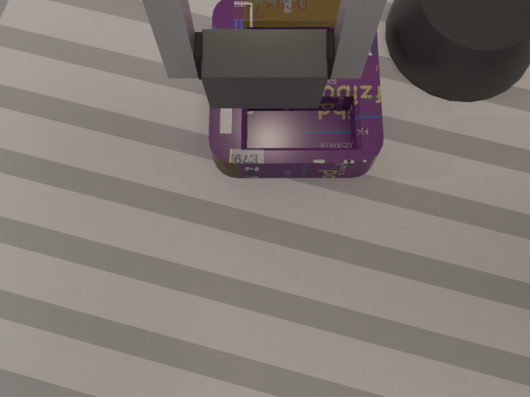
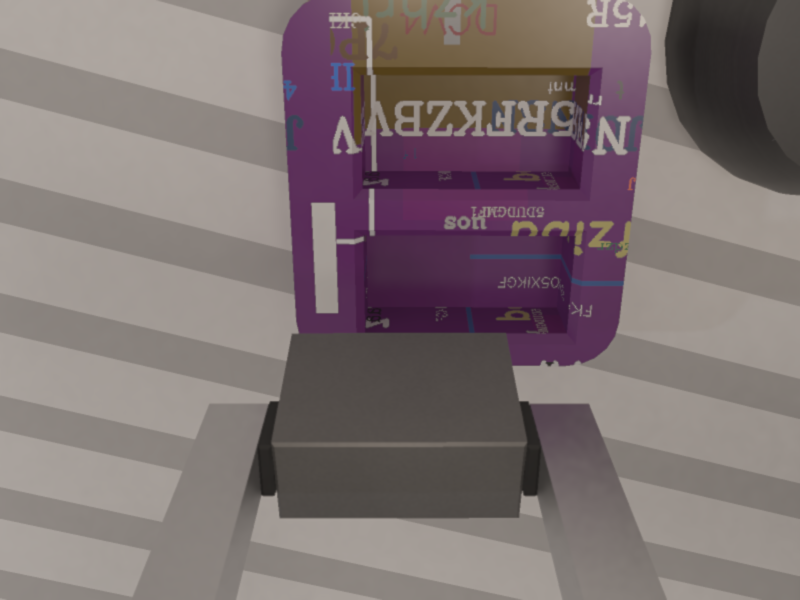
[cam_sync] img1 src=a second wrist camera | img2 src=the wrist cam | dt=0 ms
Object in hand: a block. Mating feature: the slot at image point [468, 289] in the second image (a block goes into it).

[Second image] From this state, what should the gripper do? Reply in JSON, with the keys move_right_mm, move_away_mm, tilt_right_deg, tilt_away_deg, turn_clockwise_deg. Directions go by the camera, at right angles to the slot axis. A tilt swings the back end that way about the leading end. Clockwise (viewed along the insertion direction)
{"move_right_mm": 16.1, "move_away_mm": -0.7, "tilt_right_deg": 0, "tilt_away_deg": -8, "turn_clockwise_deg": 0}
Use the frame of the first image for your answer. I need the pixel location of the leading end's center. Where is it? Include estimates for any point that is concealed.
[264, 87]
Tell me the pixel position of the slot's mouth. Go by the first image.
[300, 119]
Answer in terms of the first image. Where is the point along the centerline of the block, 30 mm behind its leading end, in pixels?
[264, 56]
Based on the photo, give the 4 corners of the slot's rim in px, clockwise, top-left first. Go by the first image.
[246, 94], [354, 94], [357, 146], [245, 146]
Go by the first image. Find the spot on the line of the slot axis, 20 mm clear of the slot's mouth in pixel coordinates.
[303, 99]
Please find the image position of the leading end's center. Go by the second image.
[398, 367]
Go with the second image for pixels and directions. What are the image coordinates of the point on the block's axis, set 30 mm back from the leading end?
[399, 473]
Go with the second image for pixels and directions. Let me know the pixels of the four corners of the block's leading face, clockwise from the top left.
[294, 334], [502, 333], [497, 399], [300, 399]
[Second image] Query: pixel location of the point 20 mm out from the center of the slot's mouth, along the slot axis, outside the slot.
[474, 325]
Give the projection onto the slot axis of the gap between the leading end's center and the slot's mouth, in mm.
35 mm
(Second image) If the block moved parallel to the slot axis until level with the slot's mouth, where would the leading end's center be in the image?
[400, 296]
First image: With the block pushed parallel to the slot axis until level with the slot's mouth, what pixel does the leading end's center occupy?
[265, 124]
